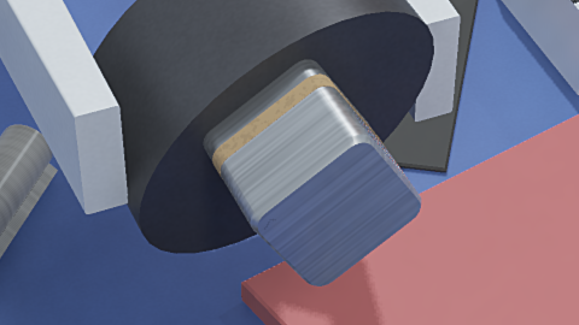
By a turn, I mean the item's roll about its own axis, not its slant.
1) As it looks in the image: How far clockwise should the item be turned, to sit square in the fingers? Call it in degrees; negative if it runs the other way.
31
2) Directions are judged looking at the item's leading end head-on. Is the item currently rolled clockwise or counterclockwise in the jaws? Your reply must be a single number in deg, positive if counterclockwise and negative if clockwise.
31
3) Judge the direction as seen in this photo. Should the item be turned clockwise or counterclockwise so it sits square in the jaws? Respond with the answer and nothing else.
Clockwise
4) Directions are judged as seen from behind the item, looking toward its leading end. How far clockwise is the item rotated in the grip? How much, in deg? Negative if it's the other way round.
31
